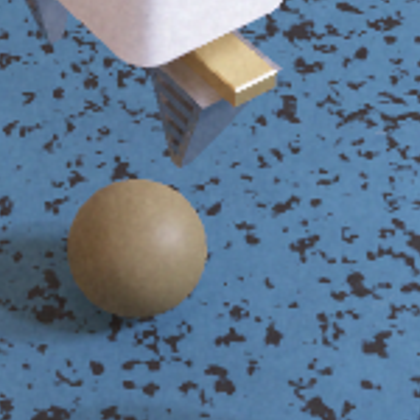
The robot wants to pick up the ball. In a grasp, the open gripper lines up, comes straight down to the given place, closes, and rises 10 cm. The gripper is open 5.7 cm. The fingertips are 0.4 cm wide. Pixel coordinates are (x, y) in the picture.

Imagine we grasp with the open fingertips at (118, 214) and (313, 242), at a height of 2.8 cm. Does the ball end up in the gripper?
No.
